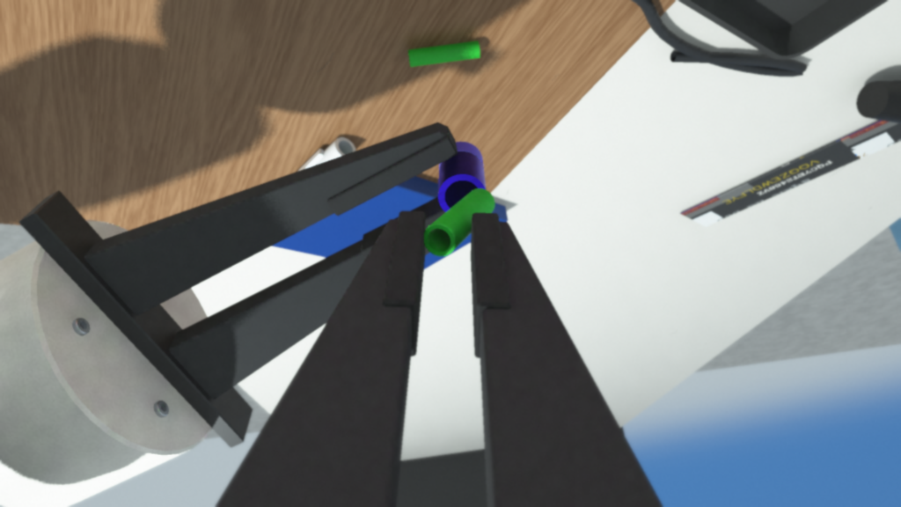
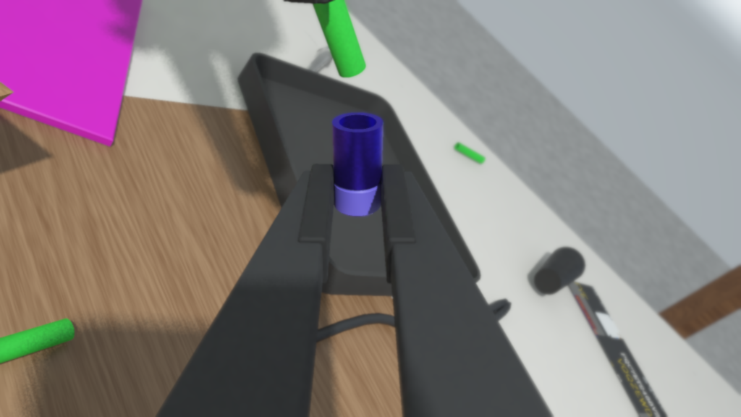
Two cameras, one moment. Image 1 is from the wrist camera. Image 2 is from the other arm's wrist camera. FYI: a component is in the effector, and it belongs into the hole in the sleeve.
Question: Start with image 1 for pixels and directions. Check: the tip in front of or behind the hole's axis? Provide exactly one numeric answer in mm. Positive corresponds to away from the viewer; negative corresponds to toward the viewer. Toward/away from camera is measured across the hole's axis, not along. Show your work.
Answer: Image 1: tip at (480, 202), hole at (462, 196)
Image 2: tip at (352, 69), hole at (357, 121)
Let g be the gap along the axis, d the offset away from image 1's camera, and s the offset to the right in image 1
s ≈ 4.5 mm
In image 1 it looks 1.6 mm out along the axis: 0.43 g + 0.9 d - 0.03 s = 1.6
In image 2 it looks 12.5 mm out along the axis: 0.92 g - 0.15 d + 0.35 s = 12.5
Solving: g = 11.3 mm, d = -3.5 mm
Answer: -3.5
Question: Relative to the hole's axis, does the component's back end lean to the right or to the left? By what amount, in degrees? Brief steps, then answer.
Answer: Tip at (480, 202)
20 mm back along its center line: (454, 226)
If it were straight, that would be at (484, 243)
The difference has a component of 28.9 px to the left
At about 4.64 px/mm, that's 28.9 / 4.64 = 6.2 mm
Its back end leans asin(6.2 / 20) = 18° that way, so its tip points to the right
Answer: left, 18 deg
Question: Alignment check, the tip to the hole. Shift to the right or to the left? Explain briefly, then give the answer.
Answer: Tip at (480, 202), hole at (462, 196)
Gap along the axis ≈ 11.3 mm
Pushed straight in, it lands at (479, 183)
Its miss has a component of 17.4 px to the right
Scale that way ≈ 3.9 px/mm
Offset = 17.4 / 3.9 = 4.5 mm
Answer: left
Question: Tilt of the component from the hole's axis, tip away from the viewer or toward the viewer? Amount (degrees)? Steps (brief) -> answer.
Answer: Tip at (480, 202)
20 mm back along its center line: (454, 226)
If it were straight, that would be at (484, 243)
The difference has a component of 15.4 px toward the viewer
At about 4.08 px/mm, that's 15.4 / 4.08 = 3.8 mm
Its back end leans asin(3.8 / 20) = 11° that way, so its tip points away from the viewer
Answer: away, 11 deg
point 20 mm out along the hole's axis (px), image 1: (463, 233)
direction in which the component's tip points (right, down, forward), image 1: [0.33, -0.33, 0.89]
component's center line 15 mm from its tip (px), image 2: (332, 12)
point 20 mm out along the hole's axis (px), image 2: (357, 39)
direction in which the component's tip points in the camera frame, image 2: [0.29, 0.69, 0.67]
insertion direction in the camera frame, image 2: [-0.01, 0.85, 0.52]
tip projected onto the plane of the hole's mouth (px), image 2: (352, 113)
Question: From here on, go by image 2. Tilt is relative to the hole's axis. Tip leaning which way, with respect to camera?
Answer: Away from the camera.
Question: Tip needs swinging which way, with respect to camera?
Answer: Toward the camera.
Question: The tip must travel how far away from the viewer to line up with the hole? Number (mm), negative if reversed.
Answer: -5.5
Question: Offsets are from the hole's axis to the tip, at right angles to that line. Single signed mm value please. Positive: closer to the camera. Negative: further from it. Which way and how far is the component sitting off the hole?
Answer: -5.5
